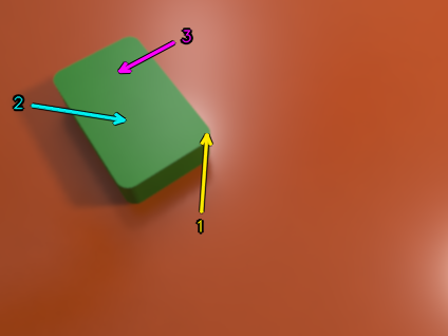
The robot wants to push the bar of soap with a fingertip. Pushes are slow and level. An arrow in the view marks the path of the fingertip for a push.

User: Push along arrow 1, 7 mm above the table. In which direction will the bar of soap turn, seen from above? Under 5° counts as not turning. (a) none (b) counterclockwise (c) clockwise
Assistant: b
